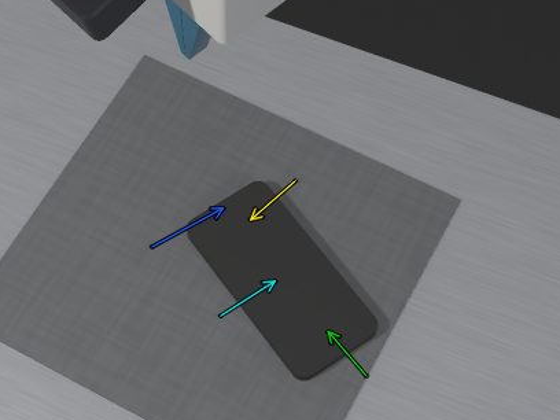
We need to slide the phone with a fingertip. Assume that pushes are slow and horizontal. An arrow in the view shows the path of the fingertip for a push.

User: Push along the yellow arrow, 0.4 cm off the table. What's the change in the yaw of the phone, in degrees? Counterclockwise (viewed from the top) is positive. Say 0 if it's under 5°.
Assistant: 18
